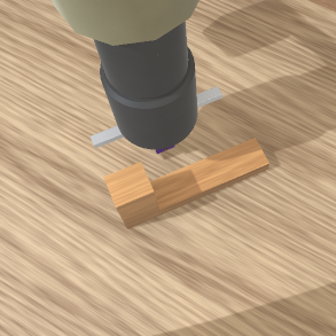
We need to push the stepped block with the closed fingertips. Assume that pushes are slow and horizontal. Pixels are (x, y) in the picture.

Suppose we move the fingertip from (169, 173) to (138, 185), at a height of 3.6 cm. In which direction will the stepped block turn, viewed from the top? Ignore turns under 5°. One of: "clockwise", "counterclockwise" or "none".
none
